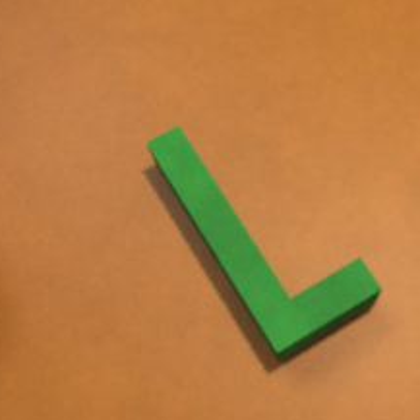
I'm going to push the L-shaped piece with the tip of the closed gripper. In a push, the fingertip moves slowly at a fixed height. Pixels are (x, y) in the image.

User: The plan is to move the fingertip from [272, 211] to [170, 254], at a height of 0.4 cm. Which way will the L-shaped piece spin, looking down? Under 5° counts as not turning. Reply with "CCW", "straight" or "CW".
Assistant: CCW
